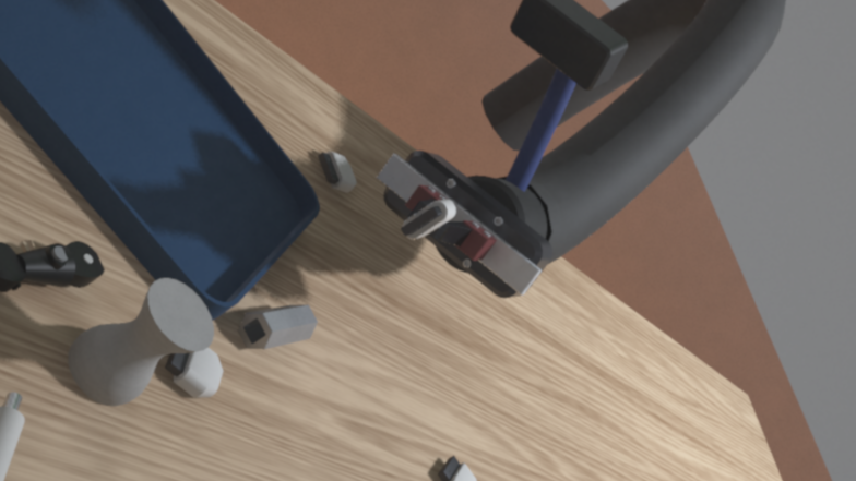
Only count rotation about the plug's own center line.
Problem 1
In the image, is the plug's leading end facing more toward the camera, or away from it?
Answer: Toward
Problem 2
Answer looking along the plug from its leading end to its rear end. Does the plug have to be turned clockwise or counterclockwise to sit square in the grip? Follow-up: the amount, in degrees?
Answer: Counterclockwise, 21.8 deg
